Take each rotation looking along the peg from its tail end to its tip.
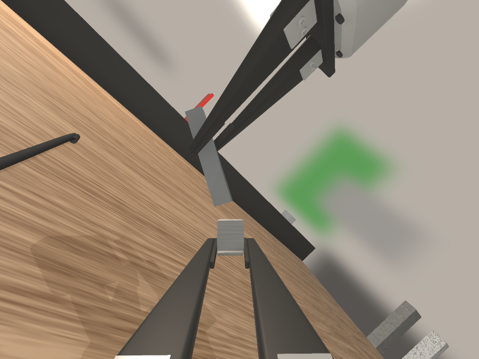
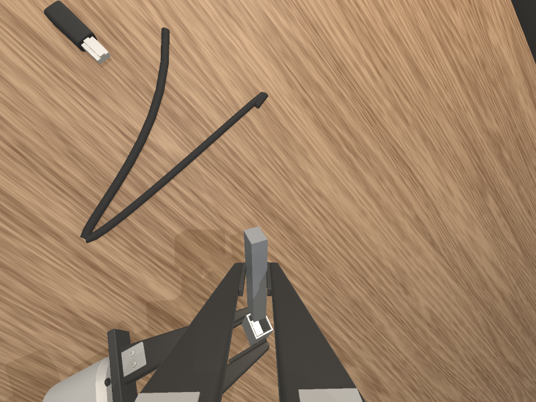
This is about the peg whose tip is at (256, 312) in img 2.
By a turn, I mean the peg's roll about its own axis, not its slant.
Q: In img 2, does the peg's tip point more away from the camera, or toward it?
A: Away
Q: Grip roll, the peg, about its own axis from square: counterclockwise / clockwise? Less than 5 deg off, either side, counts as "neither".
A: Counterclockwise
